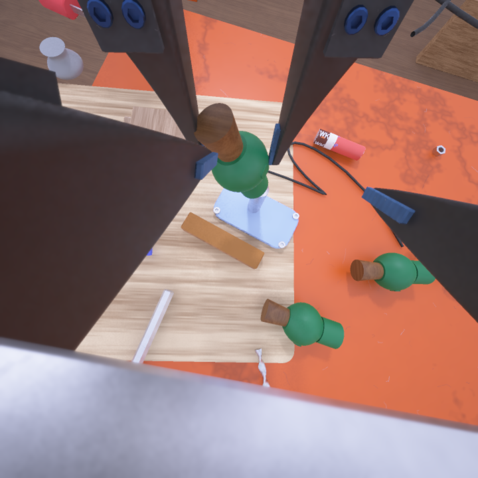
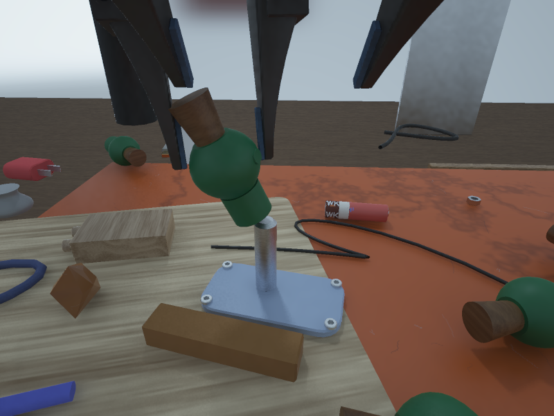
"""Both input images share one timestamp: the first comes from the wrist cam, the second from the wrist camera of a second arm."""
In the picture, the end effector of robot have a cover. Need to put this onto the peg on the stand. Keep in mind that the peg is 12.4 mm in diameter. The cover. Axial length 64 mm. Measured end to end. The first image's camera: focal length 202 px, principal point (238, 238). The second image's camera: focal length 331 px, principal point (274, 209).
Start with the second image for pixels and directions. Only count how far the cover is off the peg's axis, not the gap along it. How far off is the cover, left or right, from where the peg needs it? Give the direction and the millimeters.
6.2 mm left

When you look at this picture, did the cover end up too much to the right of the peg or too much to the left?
left

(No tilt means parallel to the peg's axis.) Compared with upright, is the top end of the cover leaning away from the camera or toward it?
toward

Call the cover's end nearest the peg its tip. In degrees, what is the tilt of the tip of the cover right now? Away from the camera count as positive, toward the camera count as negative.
+4°

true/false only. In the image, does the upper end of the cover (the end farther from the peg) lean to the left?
true
